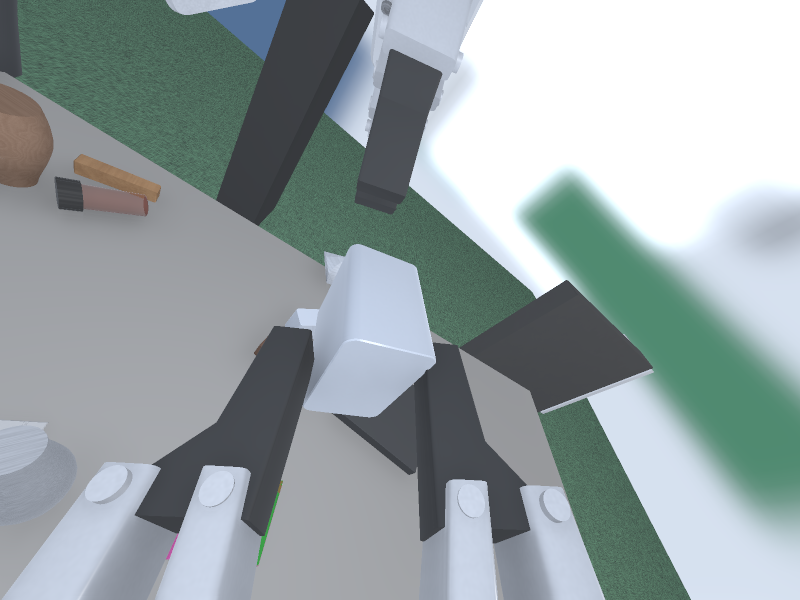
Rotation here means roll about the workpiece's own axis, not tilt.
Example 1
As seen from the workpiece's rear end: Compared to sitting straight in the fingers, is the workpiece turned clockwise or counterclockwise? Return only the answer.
Clockwise

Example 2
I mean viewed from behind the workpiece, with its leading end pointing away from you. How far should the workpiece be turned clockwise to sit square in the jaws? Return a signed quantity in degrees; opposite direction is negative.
-20
